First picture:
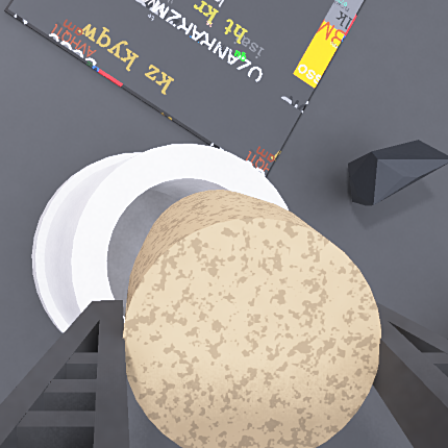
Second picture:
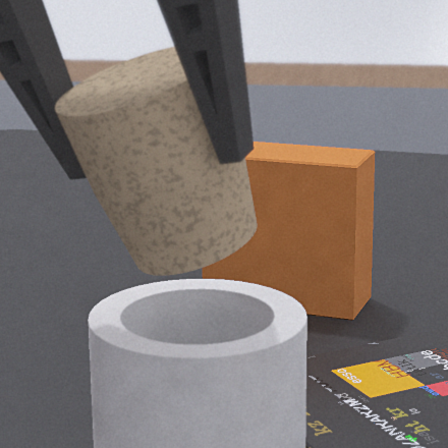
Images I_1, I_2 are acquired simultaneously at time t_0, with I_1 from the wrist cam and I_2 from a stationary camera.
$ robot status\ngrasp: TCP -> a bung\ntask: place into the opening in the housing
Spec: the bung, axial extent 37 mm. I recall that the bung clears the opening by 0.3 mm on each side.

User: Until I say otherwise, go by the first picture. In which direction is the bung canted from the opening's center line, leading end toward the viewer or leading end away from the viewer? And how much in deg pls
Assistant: 10.7° away
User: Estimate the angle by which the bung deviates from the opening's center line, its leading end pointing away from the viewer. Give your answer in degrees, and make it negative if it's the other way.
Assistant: 10.7
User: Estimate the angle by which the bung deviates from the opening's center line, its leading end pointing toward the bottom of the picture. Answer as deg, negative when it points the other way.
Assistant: -15.5
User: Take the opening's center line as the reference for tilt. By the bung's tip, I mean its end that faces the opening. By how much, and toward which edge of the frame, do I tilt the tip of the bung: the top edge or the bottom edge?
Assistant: 15.5° toward the bottom edge
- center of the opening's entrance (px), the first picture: x=189, y=262
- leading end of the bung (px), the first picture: x=217, y=264
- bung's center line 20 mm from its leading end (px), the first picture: x=233, y=302
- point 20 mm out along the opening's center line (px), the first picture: x=225, y=266
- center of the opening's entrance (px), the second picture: x=197, y=315
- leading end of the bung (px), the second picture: x=196, y=242
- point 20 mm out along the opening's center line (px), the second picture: x=195, y=223
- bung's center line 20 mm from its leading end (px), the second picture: x=163, y=155
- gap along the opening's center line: 15.7 mm
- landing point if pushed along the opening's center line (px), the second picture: x=197, y=314
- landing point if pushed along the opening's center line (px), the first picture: x=189, y=261
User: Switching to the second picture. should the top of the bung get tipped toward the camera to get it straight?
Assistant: no
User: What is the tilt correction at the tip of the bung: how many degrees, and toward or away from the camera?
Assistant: 5.8° toward the camera
